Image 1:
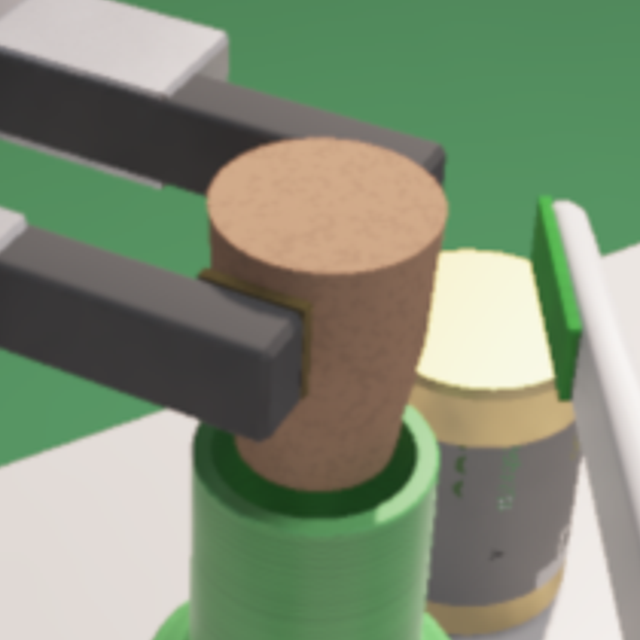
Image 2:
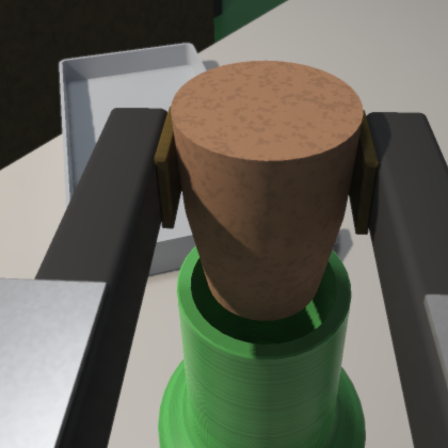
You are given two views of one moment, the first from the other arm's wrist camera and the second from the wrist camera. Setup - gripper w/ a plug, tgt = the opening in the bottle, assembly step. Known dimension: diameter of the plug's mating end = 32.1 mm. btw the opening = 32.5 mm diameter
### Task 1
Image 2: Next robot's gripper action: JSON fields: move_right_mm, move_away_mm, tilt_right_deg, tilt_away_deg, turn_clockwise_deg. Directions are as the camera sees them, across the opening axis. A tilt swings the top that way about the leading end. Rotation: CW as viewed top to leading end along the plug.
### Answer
{"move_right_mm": 0.1, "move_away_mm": 0.1, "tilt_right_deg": 0, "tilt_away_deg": 0, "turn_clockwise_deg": 0}
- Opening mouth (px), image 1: (314, 448)
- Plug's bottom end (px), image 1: (314, 437)
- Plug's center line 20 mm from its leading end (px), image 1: (320, 335)
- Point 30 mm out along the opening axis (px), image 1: (322, 293)
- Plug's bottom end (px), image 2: (262, 273)
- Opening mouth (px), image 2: (263, 280)
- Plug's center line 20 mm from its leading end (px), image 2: (264, 205)
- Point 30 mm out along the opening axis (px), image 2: (265, 174)
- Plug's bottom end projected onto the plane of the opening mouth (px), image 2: (262, 280)
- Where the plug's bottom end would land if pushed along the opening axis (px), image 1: (314, 447)

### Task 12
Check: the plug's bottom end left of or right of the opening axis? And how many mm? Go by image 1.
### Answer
0 mm

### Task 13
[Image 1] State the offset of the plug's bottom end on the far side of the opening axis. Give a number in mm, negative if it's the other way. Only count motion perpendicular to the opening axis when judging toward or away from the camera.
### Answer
0
